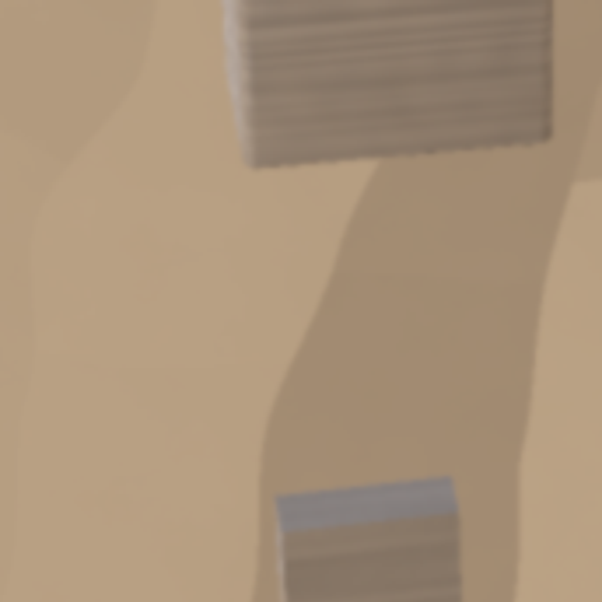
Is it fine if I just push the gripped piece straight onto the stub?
Not yet. Tilt the gripped piece's upper end 2.2° towards the camera, pivoting on its lower end. Move the gripped piece 2.2 mm left and 2.4 mm towards the camera. Then push it straight on.

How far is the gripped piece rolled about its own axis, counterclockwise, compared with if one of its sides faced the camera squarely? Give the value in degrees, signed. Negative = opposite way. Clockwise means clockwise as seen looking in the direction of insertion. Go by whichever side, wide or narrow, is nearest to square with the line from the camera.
6.7

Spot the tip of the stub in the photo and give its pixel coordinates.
(366, 503)

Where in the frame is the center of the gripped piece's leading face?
(388, 105)

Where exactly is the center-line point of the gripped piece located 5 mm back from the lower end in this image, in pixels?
(386, 33)

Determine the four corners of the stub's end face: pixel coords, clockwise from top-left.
(274, 495), (451, 475), (459, 512), (280, 532)

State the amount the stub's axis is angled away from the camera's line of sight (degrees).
46.5°

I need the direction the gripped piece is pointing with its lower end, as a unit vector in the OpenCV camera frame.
[-0.01, 0.71, 0.71]

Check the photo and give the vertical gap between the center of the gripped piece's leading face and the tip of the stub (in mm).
28.4 mm

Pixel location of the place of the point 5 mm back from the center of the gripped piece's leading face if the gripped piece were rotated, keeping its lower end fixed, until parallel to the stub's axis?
(385, 35)

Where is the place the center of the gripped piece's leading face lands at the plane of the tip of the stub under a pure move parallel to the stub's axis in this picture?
(403, 474)
